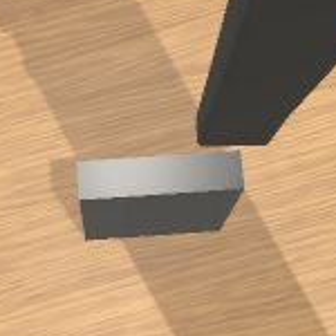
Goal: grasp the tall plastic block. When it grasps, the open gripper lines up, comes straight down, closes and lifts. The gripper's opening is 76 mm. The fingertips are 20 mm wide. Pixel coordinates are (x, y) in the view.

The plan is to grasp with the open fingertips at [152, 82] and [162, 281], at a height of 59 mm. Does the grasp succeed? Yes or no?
Yes
